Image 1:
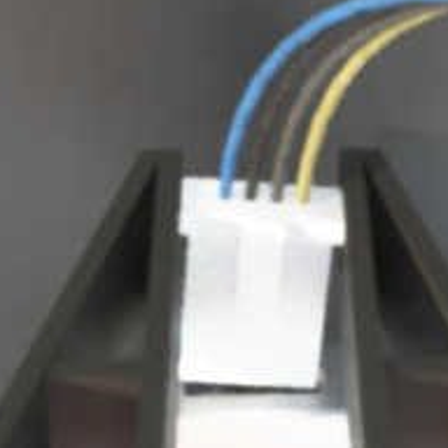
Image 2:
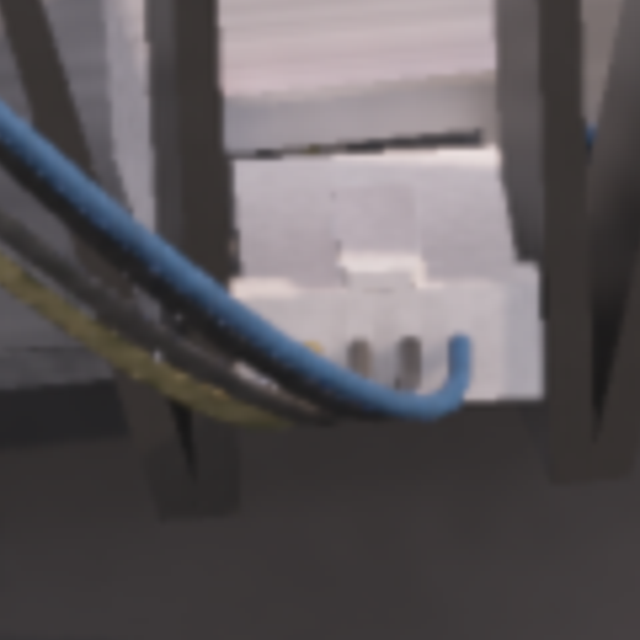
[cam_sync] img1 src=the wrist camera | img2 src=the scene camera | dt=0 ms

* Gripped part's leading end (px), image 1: (246, 368)
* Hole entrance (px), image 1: (253, 375)
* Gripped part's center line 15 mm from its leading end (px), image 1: (261, 211)
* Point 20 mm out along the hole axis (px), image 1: (251, 166)
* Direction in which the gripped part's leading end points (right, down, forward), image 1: [-0.08, 0.87, 0.49]
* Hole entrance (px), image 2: (351, 196)
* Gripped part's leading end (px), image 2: (366, 201)
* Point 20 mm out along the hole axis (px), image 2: (418, 362)
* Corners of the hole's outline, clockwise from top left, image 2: (212, 154), (482, 128), (488, 237), (219, 264)
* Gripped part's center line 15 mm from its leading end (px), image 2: (383, 337)
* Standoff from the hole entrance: 0.7 mm
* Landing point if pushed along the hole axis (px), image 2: (364, 196)
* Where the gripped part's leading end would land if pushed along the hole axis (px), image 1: (246, 375)
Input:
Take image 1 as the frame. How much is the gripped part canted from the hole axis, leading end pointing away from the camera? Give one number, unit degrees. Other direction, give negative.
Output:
-2
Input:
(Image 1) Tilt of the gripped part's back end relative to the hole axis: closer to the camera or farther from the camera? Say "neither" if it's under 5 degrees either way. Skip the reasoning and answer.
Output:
neither
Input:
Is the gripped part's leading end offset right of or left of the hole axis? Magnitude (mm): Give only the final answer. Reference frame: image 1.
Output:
Left, 0.6 mm
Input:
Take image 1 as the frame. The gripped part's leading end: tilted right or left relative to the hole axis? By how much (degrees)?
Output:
Left, 5 degrees
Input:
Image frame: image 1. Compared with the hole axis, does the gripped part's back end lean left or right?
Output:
Right
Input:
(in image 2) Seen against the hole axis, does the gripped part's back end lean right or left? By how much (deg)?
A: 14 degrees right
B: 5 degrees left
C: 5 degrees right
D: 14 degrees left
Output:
B
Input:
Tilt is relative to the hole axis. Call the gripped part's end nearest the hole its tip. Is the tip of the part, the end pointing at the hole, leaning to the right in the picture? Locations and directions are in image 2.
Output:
Yes
